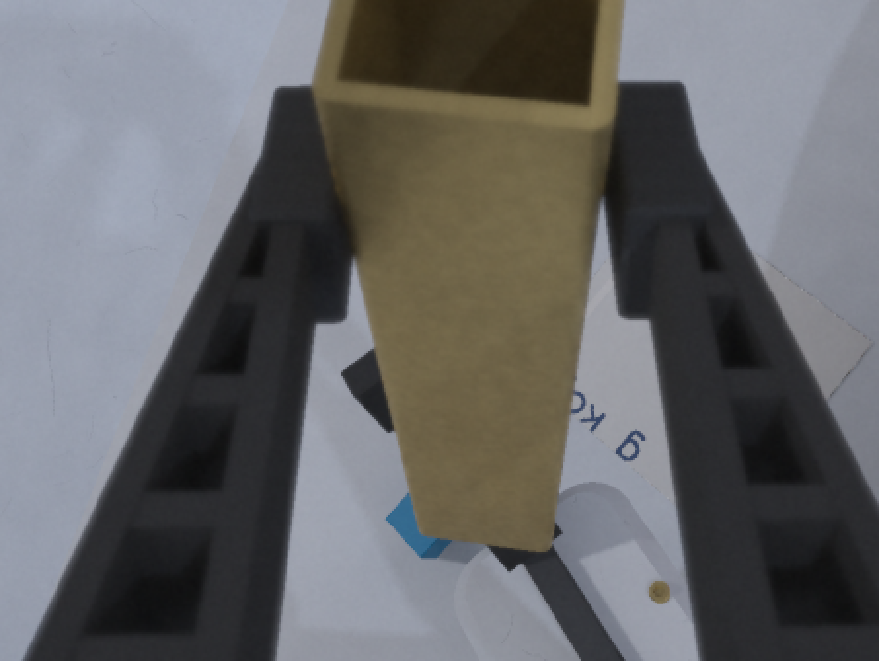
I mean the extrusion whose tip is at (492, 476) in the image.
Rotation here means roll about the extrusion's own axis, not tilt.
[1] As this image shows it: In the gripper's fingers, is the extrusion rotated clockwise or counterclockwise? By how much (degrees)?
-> Clockwise, 8°
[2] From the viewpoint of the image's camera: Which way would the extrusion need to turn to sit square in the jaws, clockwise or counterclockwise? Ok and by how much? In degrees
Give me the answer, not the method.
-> Counterclockwise, 8°
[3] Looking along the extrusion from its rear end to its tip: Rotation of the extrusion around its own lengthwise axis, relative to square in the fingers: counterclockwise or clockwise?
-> Clockwise
